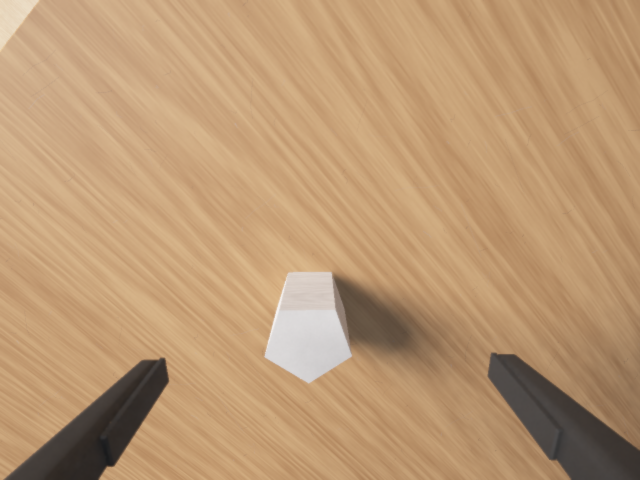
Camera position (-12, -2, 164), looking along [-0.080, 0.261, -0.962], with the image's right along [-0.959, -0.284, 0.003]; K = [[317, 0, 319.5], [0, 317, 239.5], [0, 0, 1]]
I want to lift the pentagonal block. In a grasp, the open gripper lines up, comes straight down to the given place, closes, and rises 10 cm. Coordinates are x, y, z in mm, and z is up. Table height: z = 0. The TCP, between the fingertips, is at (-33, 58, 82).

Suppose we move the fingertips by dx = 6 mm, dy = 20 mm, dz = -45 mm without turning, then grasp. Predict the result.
It's held firmly, and lifts cleanly.

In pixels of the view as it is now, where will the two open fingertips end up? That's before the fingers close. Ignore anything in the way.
(193, 335) and (407, 332)

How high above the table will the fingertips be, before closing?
38 mm

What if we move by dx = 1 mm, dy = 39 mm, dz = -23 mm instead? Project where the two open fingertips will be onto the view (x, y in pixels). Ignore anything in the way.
(176, 409) and (416, 405)

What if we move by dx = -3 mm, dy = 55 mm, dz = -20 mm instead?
(175, 449) and (412, 445)
